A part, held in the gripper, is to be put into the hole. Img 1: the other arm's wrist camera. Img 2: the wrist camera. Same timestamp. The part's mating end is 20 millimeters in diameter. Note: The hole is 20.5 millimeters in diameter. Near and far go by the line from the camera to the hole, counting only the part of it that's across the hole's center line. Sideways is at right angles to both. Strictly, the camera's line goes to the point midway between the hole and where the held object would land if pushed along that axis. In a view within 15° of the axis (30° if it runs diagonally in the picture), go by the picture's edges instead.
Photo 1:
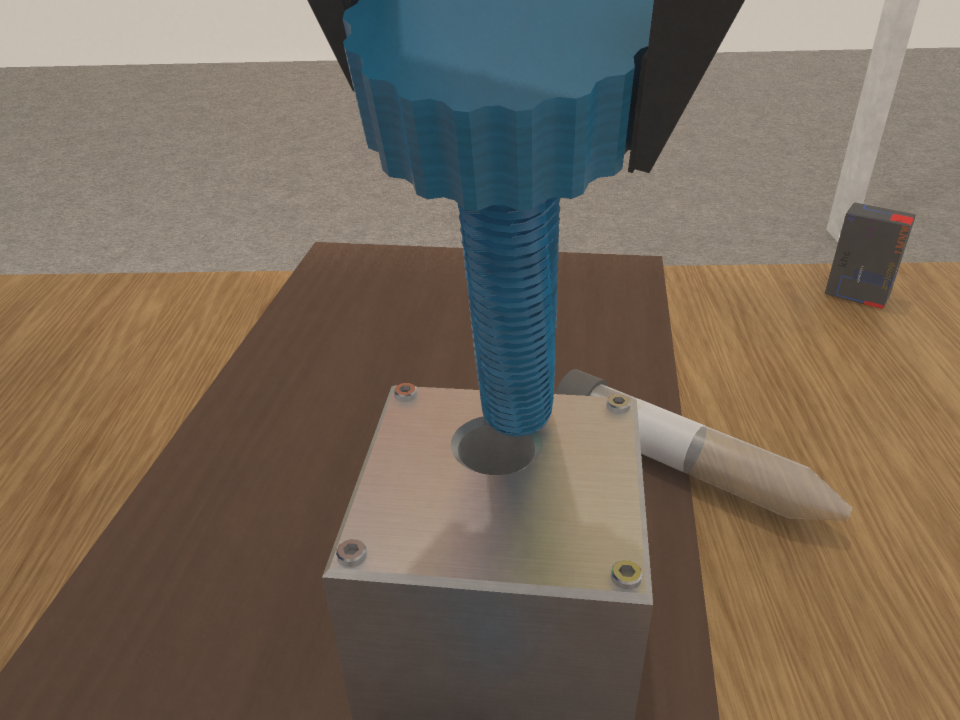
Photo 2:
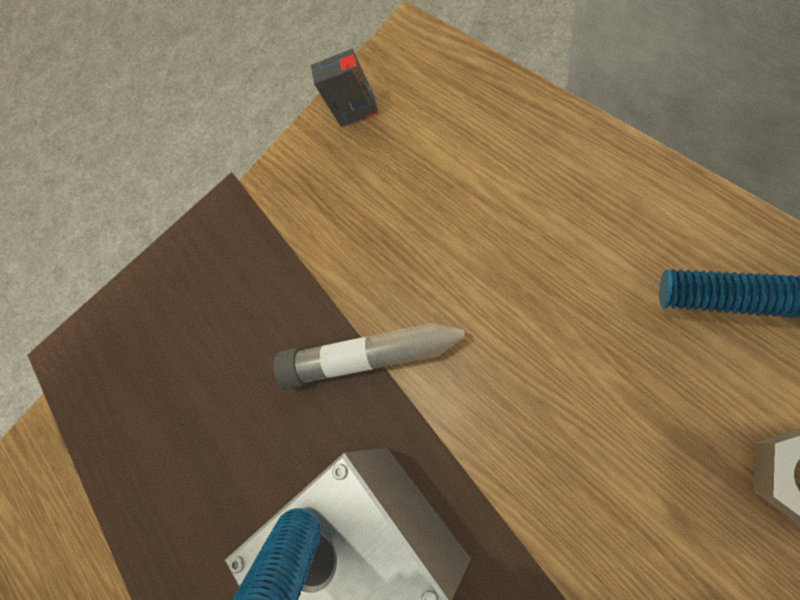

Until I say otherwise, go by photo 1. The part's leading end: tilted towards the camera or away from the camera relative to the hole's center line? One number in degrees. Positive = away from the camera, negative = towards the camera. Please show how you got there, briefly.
If it were straight, the part would be seen about 52° from end-on
It's seen about 31° from end-on
Its rear end leans 52 - 31 = 21° towards the camera, so its leading end points away from the camera
Answer: 21
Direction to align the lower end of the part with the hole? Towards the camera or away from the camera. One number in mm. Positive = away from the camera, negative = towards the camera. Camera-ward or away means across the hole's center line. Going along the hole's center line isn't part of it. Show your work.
Photo 1: leading end at (517, 406), hole at (496, 443)
Photo 2: leading end at (298, 529), hole at (310, 560)
Let g be the gap along the axis, d the offset away from photo 1's camera, and s the offset to the right in photo 1
s ≈ 5.7 mm
In photo 1 it looks 10.0 mm out along the axis: 0.76 g + 0.65 d - 0.01 s = 10.0
In photo 2 it looks -12.6 mm across the axis (down is positive): -0.96 d - 0.27 s = -12.6
Solving: g = 3.4 mm, d = 11.5 mm
Answer: -11.5
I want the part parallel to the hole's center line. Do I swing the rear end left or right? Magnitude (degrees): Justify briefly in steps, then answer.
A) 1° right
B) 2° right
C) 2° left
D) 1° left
Leading end at (517, 406)
50 mm back along its center line: (512, 288)
If it were straight, that would be at (518, 239)
The difference has a component of 6.8 px left
At about 4.38 px/mm, that's 6.8 / 4.38 = 1.6 mm
Its rear end leans asin(1.6 / 50) = 2° that way, so its leading end points right
Answer: B
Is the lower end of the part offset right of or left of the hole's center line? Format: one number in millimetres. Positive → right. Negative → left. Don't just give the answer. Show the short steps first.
Leading end at (517, 406), hole at (496, 443)
Gap along the axis ≈ 3.4 mm
Pushed straight in, it lands at (517, 416)
Its miss has a component of 21.0 px right
Scale that way ≈ 3.7 px/mm
Offset = 21.0 / 3.7 = 5.7 mm
Answer: 5.7
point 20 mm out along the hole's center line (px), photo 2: (287, 573)
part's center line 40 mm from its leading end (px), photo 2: (271, 588)
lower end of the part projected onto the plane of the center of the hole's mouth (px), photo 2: (302, 528)
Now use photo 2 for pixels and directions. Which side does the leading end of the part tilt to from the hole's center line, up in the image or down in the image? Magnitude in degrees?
up, 20°
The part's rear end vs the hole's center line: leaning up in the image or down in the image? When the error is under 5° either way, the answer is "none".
down
